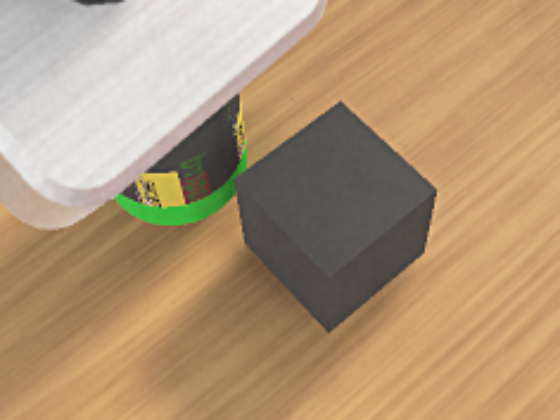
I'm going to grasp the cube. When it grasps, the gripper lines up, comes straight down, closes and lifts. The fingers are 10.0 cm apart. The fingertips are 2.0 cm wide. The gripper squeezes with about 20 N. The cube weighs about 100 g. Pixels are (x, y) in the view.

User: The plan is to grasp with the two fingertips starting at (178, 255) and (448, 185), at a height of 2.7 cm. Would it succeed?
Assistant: Yes
